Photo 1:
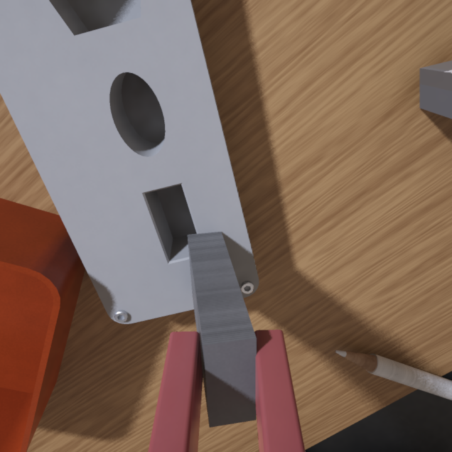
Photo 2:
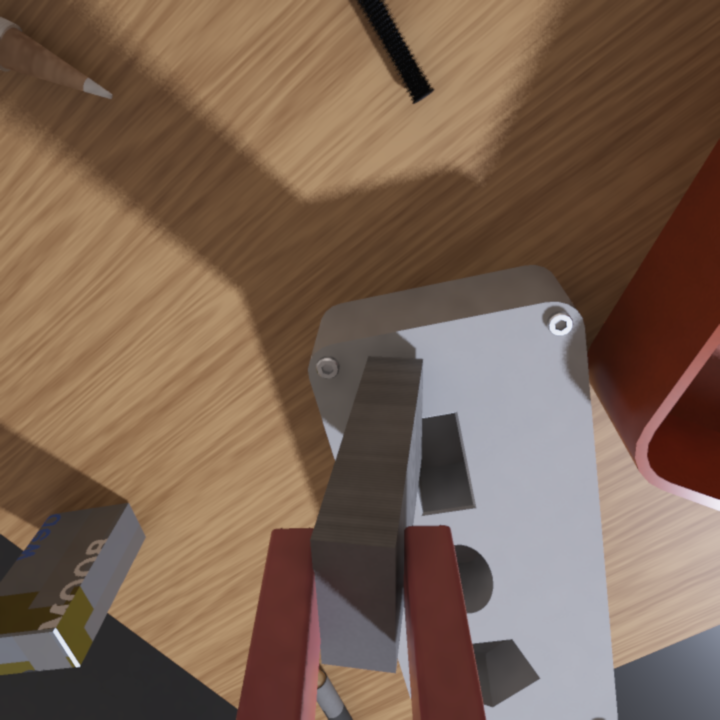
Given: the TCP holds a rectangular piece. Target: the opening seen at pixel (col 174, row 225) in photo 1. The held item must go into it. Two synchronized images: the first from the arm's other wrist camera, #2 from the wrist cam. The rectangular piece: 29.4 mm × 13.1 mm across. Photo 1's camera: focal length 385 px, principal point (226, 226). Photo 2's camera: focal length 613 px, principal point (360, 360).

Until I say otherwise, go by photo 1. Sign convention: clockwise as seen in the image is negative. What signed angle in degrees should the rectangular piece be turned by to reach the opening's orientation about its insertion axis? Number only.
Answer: 12

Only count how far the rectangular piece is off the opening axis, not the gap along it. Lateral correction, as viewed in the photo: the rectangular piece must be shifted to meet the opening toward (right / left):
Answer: Left

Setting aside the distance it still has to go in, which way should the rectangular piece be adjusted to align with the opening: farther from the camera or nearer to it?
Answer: Nearer

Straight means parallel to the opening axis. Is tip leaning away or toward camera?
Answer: away

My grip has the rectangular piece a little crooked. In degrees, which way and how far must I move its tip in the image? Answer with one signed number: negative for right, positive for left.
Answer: -6°
